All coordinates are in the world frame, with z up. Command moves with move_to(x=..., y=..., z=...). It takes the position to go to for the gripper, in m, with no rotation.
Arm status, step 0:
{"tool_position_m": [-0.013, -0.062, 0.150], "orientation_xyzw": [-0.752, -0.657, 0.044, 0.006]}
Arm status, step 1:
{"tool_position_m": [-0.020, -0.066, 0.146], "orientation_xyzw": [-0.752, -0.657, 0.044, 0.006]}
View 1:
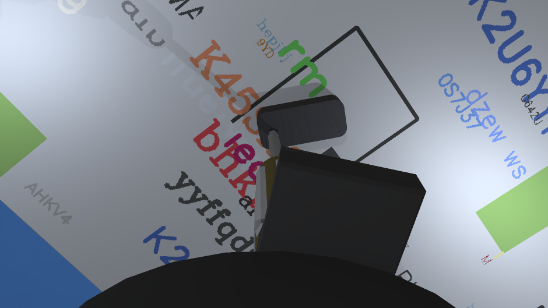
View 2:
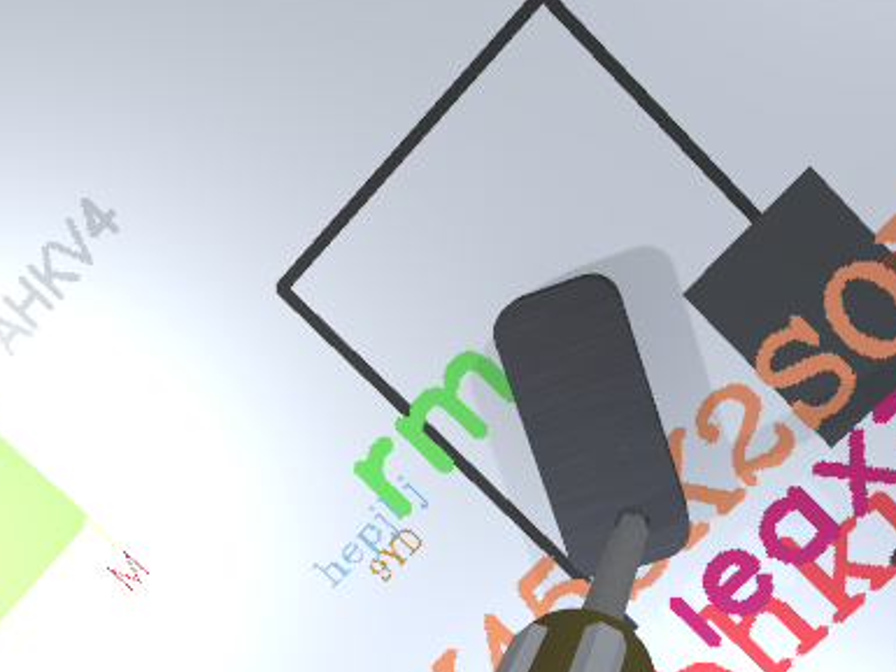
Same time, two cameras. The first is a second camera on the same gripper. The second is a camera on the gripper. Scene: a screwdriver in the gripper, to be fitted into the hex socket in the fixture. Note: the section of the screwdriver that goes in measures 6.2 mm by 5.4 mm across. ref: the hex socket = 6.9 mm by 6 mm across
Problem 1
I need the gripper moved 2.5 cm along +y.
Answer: move_to(x=-0.020, y=-0.041, z=0.146)
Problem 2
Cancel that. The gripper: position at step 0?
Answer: [-0.013, -0.062, 0.150]
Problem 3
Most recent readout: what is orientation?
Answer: [-0.752, -0.657, 0.044, 0.006]
